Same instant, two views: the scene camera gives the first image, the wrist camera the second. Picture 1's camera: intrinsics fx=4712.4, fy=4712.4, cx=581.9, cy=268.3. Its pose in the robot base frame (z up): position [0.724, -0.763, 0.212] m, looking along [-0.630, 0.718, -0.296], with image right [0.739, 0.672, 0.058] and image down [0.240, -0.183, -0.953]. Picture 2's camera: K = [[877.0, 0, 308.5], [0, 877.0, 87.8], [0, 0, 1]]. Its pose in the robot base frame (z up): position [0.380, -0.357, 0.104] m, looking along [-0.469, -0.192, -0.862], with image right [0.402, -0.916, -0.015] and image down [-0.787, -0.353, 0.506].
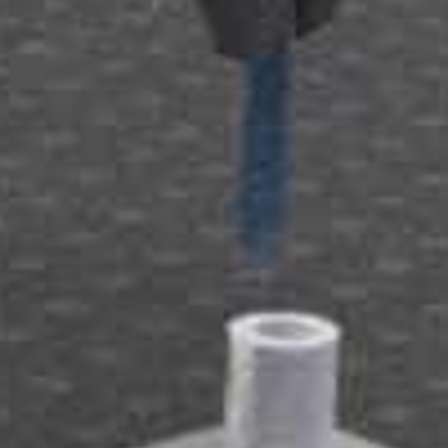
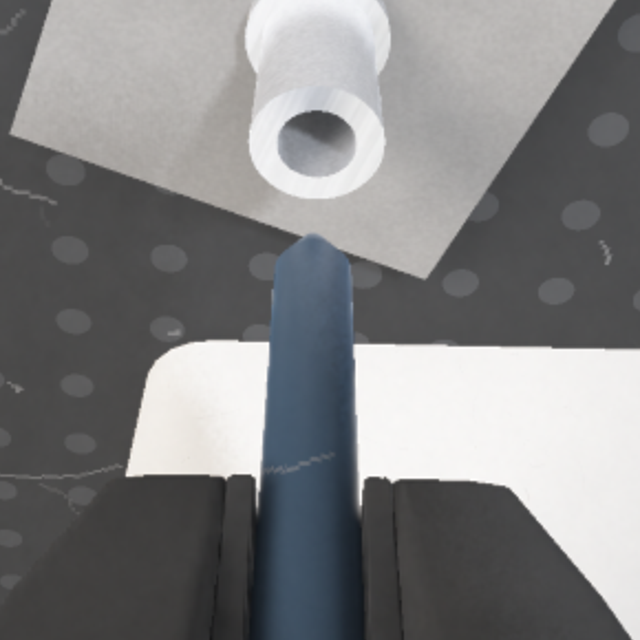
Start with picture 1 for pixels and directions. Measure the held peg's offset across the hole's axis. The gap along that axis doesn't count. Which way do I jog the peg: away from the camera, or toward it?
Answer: toward
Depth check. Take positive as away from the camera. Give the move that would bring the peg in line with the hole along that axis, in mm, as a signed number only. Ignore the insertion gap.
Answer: -1.7
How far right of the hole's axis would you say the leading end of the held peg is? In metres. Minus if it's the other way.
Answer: -0.0037
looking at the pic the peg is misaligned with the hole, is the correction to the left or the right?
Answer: to the right
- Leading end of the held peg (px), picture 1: [256, 250]
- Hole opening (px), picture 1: [283, 330]
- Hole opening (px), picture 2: [316, 144]
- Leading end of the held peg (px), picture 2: [313, 241]
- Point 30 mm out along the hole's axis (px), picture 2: [313, 392]
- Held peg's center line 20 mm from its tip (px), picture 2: [310, 426]
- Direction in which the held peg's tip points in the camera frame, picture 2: [0.01, -0.51, 0.86]
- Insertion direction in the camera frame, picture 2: [0.01, -0.51, 0.86]
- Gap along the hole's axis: 0.0095 m
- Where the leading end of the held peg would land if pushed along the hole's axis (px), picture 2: [314, 178]
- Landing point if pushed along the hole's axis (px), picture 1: [253, 324]
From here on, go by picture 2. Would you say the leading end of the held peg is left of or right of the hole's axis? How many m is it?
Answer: 0.0002 m left
